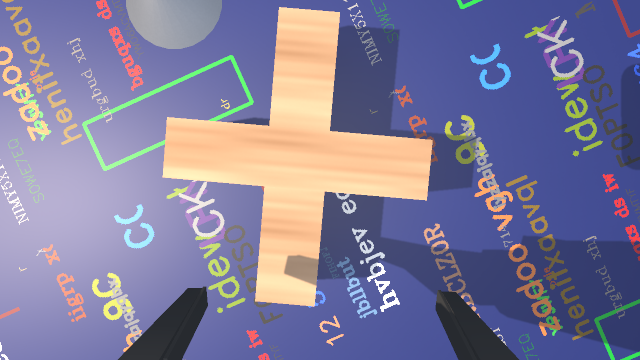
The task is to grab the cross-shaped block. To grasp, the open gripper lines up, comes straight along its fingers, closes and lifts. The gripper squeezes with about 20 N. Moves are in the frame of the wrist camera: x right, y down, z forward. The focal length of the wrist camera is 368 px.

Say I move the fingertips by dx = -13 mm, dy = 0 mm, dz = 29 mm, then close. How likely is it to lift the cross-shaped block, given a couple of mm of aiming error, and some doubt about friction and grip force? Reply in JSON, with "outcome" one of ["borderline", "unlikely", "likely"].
{"outcome": "borderline"}

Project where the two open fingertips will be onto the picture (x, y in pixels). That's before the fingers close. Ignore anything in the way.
(194, 268) and (372, 271)

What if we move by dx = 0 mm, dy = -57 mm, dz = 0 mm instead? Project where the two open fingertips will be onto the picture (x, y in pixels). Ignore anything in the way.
(207, 89) and (436, 92)

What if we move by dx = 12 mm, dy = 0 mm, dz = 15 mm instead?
(260, 280) and (460, 283)

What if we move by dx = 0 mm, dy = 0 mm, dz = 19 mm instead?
(225, 277) and (417, 280)

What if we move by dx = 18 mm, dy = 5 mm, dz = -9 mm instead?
(269, 328) and (520, 332)

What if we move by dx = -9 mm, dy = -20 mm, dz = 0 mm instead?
(174, 223) and (403, 226)

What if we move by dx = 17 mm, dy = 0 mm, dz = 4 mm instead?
(270, 292) and (491, 295)
